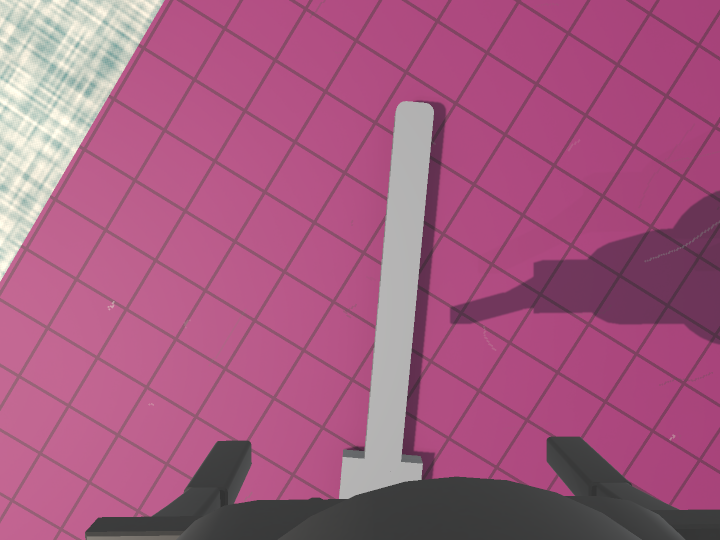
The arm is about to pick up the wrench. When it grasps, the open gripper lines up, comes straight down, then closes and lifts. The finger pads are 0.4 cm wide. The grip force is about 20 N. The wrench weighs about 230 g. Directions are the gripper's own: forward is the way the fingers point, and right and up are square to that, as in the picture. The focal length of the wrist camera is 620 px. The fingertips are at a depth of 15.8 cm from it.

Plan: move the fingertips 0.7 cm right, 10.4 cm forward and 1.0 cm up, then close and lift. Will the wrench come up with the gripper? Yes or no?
Yes

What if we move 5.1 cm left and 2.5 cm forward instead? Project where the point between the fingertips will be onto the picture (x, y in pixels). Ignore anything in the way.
(220, 423)

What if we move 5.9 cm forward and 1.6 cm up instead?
(387, 348)
